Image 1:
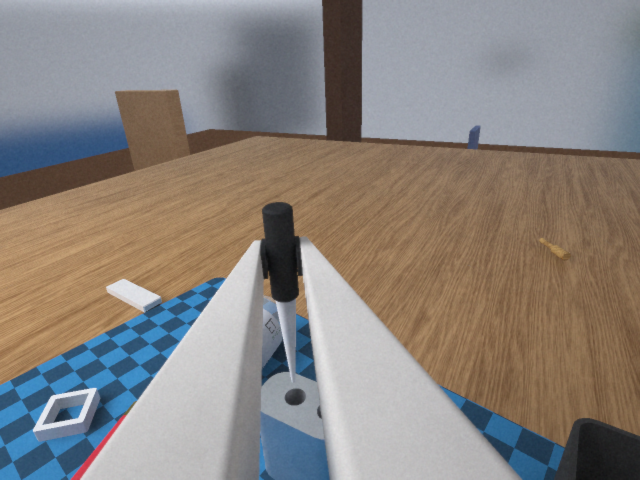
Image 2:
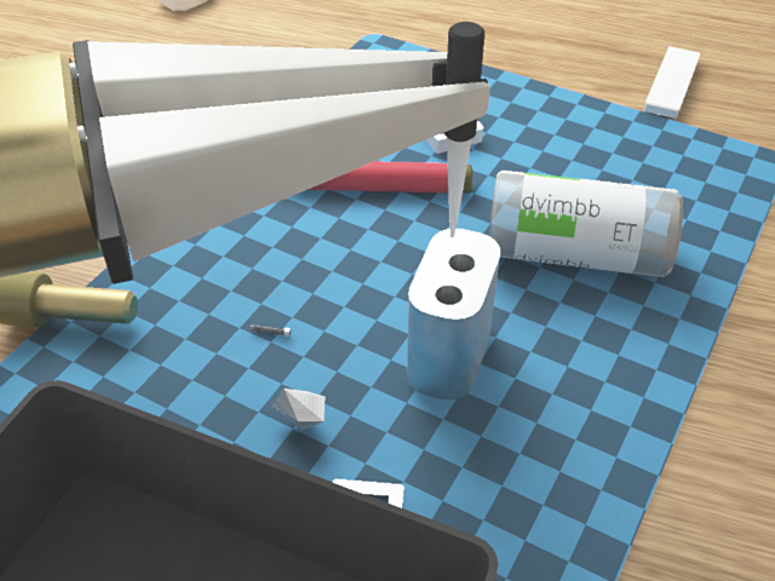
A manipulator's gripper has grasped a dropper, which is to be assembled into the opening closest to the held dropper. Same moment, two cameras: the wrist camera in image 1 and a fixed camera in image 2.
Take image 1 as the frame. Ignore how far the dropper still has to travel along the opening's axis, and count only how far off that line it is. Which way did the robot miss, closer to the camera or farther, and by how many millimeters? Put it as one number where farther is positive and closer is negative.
-5 mm
